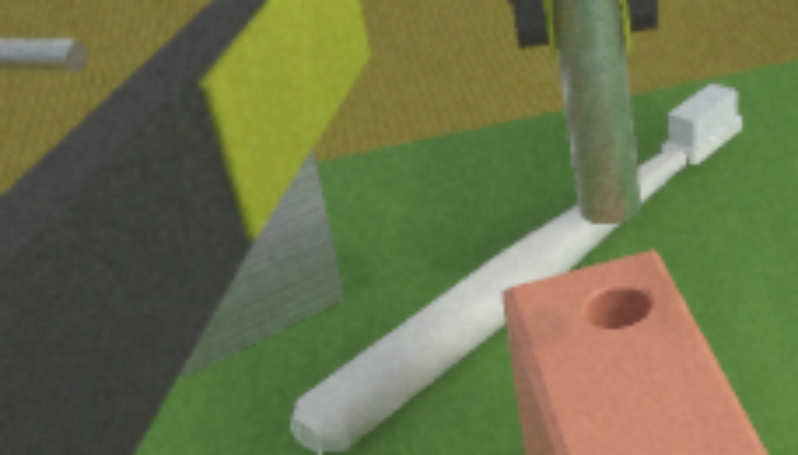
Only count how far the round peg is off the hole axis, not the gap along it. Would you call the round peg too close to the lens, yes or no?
Yes
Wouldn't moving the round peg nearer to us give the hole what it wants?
No
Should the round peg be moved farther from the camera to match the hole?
Yes
